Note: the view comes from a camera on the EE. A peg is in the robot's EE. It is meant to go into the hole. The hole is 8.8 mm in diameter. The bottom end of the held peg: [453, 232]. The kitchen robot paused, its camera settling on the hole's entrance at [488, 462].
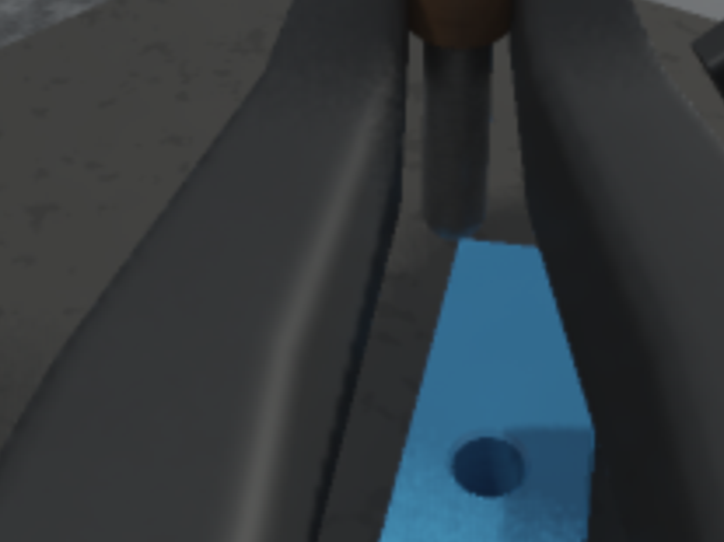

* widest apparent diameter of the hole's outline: 73 px
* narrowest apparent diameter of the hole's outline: 60 px
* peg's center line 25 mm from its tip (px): [458, 30]
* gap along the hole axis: 32.2 mm
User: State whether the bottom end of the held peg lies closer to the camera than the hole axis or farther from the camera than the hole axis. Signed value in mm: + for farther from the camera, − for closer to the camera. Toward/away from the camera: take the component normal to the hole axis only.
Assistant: -0.2
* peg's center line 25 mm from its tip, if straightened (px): [452, 29]
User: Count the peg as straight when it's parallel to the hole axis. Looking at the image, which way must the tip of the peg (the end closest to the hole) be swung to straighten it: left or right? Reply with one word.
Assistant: right
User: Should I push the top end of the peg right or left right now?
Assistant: Left
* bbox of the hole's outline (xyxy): [451, 432, 525, 493]
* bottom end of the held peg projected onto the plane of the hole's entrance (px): [454, 462]
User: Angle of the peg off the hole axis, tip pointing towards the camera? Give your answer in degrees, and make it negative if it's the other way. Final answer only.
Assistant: 0
